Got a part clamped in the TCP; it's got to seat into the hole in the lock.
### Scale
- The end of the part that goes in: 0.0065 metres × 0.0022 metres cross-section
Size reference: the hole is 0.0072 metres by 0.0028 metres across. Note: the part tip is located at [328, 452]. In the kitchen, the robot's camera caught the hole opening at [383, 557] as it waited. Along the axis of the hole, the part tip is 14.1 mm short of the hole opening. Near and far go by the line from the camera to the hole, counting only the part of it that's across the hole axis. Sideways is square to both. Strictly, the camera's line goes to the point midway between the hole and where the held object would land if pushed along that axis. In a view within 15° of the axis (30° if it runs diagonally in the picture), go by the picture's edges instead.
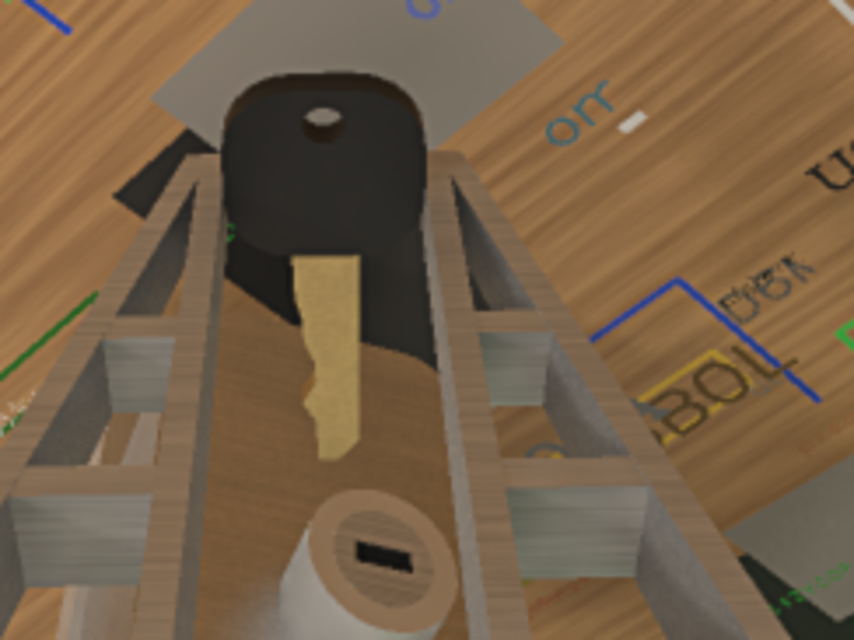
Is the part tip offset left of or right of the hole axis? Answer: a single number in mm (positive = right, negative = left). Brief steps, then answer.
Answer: Tip at [328, 452], hole at [383, 557]
Gap along the axis ≈ 14.1 mm
Pushed straight in, it lands at [287, 533]
Its miss has a component of 96.2 px left
Scale that way ≈ 8.8 px/mm
Offset = 96.2 / 8.8 = 10.9 mm
=> -10.9
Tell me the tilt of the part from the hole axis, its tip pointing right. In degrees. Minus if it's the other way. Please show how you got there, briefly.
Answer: Tip at [328, 452]
30 mm back along its center line: [325, 240]
If it were straight, that would be at [428, 253]
The difference has a component of 94.4 px left
At about 10.07 px/mm, that's 94.4 / 10.07 = 9.4 mm
Its back end leans asin(9.4 / 30) = 18° that way, so its tip points right
=> +18
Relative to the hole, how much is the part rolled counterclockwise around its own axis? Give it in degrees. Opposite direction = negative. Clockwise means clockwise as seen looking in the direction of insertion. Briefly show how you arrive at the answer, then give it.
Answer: Across its tip, its midline runs from [319, 452] to [337, 452]
Matched to the hole, that would run from [319, 452] to [337, 452]
So it's rolled about 0°
=> 0
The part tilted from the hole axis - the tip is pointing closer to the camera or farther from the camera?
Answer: farther
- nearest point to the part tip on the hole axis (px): [427, 478]
